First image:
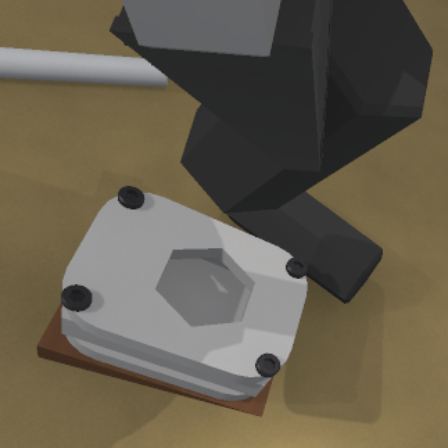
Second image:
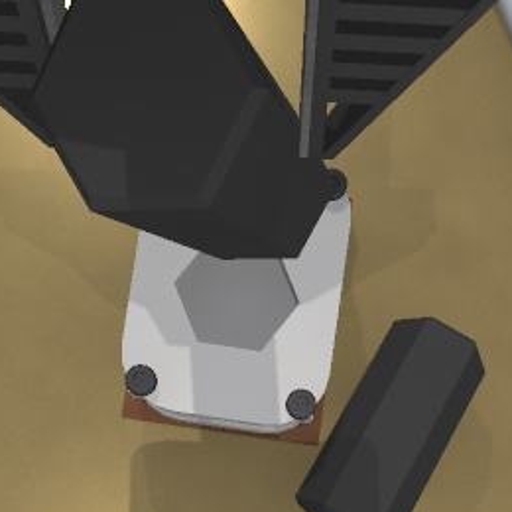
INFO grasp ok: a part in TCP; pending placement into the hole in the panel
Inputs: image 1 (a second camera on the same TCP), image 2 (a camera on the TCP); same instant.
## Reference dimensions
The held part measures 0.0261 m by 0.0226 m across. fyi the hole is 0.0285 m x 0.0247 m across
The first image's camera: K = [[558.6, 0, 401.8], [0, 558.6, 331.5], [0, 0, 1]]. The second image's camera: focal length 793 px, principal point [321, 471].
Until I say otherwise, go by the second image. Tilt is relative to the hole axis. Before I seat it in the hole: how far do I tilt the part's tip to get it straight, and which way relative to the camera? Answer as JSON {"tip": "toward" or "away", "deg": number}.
{"tip": "toward", "deg": 12}
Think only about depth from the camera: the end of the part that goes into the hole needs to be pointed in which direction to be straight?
Toward the camera
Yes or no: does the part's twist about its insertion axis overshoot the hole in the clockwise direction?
No
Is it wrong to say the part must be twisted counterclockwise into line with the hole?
Yes
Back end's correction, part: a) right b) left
a
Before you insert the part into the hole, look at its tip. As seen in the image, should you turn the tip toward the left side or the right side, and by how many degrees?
The left side, 14 degrees
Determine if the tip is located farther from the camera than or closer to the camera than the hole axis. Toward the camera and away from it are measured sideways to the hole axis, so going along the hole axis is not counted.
Farther
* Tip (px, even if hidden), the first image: [236, 163]
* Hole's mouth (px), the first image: [207, 285]
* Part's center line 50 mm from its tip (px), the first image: [366, 49]
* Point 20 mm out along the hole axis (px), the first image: [223, 249]
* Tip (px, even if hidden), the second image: [260, 189]
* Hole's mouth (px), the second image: [237, 292]
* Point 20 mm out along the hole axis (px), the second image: [236, 266]
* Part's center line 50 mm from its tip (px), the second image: [151, 100]
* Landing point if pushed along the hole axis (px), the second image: [256, 274]
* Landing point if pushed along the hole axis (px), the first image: [194, 269]
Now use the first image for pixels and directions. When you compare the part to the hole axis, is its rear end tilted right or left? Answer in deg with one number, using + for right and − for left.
14
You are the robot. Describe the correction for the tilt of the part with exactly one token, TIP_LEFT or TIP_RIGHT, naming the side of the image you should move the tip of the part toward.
TIP_RIGHT
